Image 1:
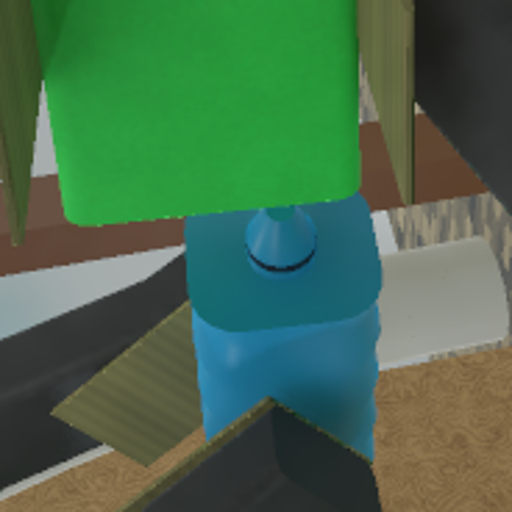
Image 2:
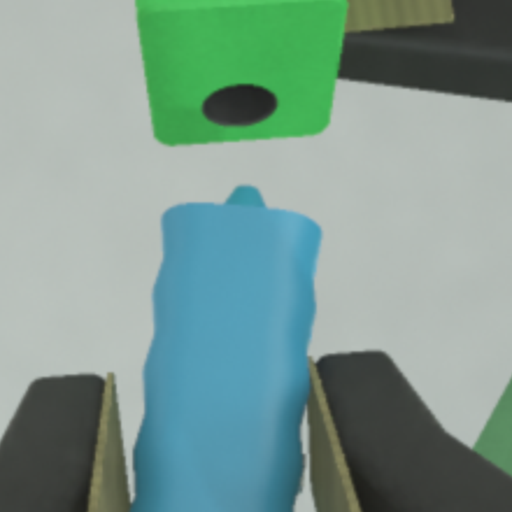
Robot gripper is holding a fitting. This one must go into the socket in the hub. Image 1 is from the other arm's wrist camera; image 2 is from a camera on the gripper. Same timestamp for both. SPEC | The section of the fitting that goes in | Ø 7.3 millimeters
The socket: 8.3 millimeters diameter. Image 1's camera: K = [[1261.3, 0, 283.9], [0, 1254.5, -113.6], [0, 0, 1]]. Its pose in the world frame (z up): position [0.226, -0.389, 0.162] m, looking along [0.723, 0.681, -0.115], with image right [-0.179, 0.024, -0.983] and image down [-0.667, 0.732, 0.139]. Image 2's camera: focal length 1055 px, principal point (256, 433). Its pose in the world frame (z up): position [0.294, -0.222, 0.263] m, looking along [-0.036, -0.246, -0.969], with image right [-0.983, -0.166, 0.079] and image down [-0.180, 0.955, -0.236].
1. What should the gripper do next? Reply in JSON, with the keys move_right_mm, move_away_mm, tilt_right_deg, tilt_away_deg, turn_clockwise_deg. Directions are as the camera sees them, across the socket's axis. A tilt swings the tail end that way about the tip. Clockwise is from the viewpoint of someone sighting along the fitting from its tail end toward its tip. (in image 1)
{"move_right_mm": -1.4, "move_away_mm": -0.2, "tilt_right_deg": 0, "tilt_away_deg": -10, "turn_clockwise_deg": 0}
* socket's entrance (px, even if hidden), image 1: (261, 131)
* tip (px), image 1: (280, 209)
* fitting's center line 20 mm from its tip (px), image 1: (284, 321)
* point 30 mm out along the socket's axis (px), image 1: (274, 349)
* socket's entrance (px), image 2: (239, 106)
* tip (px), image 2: (246, 191)
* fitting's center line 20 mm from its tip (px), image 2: (230, 354)
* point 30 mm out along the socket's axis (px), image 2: (263, 348)
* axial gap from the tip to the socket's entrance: 10.2 mm
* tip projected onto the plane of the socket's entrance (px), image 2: (239, 113)
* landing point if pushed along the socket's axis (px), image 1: (276, 129)
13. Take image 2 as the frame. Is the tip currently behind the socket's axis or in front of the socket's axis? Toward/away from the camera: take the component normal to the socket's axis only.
behind
